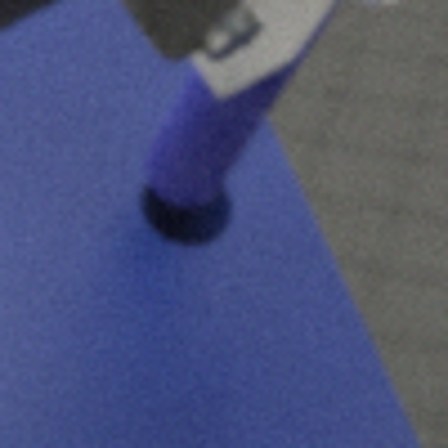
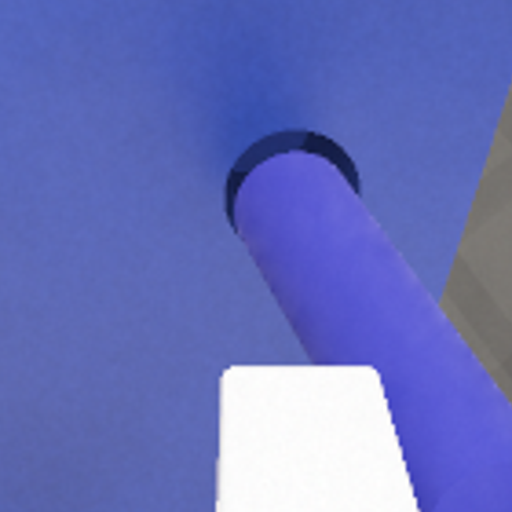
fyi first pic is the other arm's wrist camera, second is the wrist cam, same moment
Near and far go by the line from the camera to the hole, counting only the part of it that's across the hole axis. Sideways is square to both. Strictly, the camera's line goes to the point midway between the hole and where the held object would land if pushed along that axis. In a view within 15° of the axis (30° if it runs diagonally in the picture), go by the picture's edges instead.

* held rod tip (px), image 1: (183, 171)
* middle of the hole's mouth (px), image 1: (186, 205)
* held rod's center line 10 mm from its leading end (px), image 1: (211, 123)
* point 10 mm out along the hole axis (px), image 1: (207, 160)
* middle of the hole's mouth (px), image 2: (292, 195)
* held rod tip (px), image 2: (292, 207)
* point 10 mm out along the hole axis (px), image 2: (317, 244)
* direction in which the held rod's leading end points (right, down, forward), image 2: [-0.12, -0.27, 0.95]
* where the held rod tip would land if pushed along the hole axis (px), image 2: (276, 176)
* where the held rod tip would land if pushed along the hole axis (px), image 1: (170, 199)

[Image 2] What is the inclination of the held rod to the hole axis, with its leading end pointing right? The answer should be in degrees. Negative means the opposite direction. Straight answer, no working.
-3

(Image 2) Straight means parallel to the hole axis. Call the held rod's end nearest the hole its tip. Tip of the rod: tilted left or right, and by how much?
Left by 3°

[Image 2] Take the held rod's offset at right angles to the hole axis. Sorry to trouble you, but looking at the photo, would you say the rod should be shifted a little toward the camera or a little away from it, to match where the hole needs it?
away

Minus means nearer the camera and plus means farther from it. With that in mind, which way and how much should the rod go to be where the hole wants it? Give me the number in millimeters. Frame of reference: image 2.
+2 mm

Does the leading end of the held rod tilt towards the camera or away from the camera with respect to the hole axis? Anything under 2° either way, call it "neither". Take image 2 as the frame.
towards

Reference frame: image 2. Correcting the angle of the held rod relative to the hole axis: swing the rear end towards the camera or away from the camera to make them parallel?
towards

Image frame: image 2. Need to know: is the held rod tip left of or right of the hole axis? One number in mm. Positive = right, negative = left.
0
